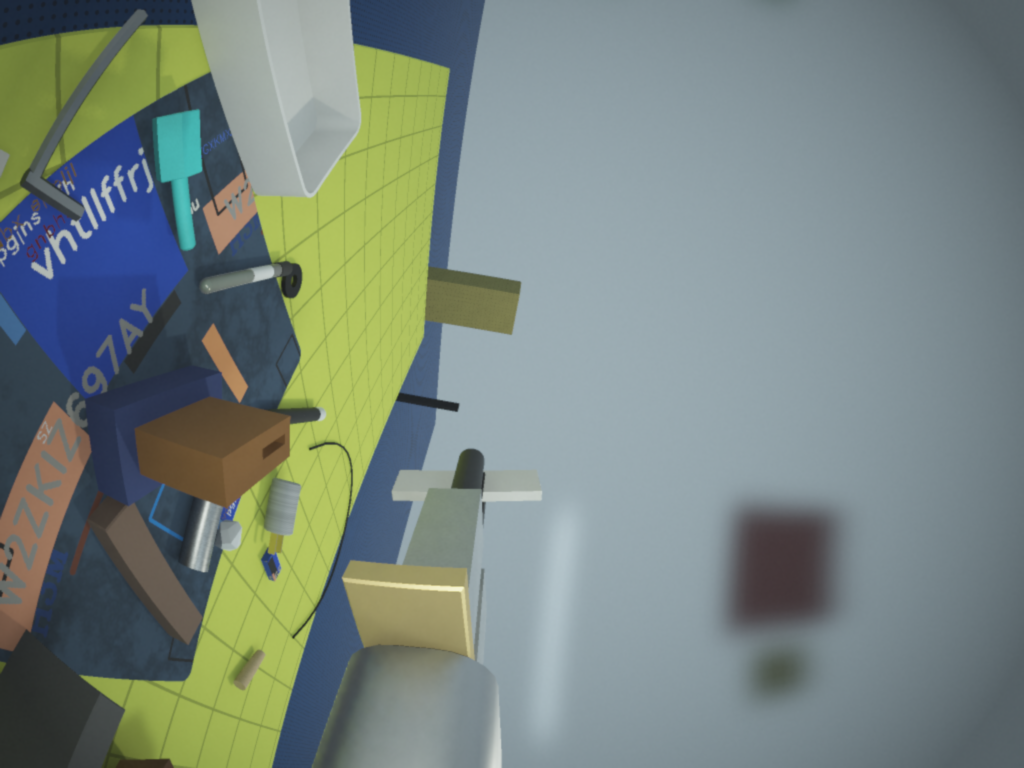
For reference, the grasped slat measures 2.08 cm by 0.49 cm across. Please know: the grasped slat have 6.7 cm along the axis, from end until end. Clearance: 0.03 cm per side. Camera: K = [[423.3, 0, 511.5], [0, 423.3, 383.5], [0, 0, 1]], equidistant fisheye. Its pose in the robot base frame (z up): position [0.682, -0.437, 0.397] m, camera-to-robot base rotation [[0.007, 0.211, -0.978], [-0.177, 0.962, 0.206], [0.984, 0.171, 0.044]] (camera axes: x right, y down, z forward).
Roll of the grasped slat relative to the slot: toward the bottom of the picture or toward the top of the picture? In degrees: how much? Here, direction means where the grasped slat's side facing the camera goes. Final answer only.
down, 4 deg
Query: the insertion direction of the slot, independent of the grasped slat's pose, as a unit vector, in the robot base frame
[0.00, 0.00, -1.00]
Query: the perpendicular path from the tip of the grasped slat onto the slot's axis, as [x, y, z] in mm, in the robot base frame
[14.5, -12.5, 0.0]
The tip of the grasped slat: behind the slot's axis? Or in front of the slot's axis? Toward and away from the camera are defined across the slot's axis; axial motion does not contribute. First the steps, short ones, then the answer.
Tip at (396,484), slot at (274,446)
Gap along the axis ≈ 57.6 mm
Pushed straight in, it lands at (288,459)
Its miss has a component of 16.6 px away from the viewer
Scale that way ≈ 0.89 px/mm
Offset = 16.6 / 0.89 = 18.7 mm
Answer: behind
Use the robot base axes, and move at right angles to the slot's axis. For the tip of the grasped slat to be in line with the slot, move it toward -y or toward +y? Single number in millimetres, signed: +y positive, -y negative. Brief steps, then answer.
Move toward the bottom of the picture ≈ -4.4 mm, along [0.46, 0.89, 0.00]
Move away from the viewer ≈ -18.6 mm, along [-0.89, 0.46, 0.00]
y: -4.4 × 0.89 + -18.6 × 0.46 = -12.5 mm
Answer: -12.5
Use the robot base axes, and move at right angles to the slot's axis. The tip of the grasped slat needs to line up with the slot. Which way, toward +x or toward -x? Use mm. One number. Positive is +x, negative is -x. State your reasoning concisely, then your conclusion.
Move toward the bottom of the picture ≈ -4.4 mm, along [0.46, 0.89, 0.00]
Move away from the viewer ≈ -18.6 mm, along [-0.89, 0.46, 0.00]
x: -4.4 × 0.46 + -18.6 × -0.89 = 14.5 mm
Answer: 14.5
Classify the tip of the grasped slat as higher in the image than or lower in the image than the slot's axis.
lower
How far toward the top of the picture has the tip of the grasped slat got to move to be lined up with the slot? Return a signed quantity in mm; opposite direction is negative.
4.4
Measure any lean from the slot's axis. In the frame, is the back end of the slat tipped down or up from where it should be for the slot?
up
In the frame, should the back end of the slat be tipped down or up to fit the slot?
down
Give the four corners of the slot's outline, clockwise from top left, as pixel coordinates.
(262,449), (284,433), (284,443), (262,460)
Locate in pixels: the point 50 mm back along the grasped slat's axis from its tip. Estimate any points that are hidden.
(502,485)
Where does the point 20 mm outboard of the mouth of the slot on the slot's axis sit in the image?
(311,455)
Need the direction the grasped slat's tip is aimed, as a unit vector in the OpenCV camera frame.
[-1.00, 0.01, -0.05]
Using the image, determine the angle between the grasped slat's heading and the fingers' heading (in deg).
93 deg
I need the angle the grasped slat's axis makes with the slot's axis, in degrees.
10 deg
